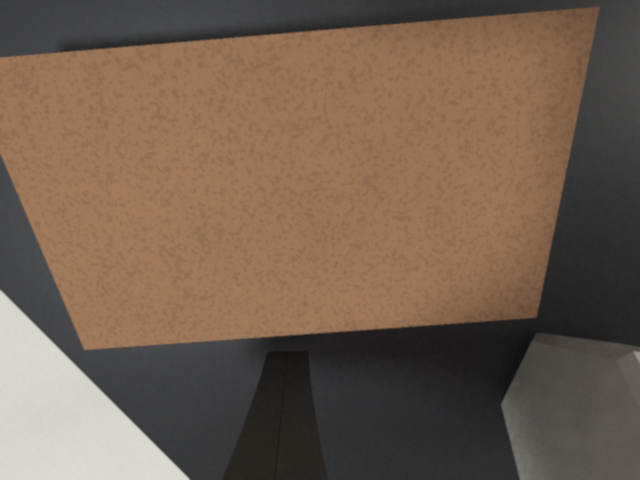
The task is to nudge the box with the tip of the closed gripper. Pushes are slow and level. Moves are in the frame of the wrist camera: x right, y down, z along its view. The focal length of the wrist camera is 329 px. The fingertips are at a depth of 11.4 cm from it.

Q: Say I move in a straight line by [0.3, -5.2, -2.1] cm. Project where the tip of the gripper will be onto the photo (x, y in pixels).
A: [293, 198]

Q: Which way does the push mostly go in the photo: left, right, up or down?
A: up

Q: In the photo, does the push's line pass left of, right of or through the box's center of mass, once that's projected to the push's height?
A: Through it

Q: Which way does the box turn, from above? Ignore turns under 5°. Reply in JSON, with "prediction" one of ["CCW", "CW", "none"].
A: {"prediction": "none"}
